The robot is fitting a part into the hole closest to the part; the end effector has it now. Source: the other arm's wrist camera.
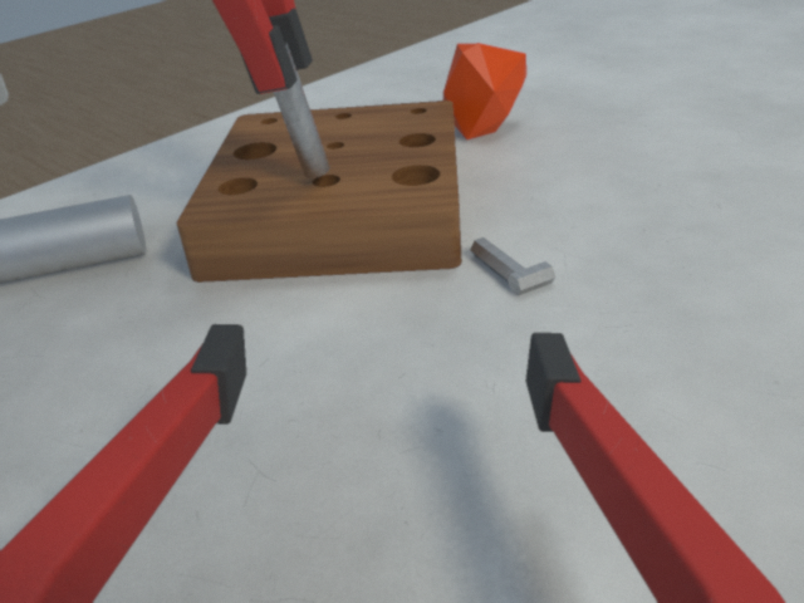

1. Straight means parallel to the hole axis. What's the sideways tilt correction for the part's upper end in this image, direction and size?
Right, 10°
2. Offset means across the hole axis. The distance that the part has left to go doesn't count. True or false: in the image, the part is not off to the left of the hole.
False
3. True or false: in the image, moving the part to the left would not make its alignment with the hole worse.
False
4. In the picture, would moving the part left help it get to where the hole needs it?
No
